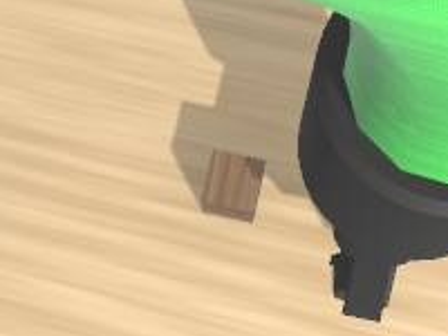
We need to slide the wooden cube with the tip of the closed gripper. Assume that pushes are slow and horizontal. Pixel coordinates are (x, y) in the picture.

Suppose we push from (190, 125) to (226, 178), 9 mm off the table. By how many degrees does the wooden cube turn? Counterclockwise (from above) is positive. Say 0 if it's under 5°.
0
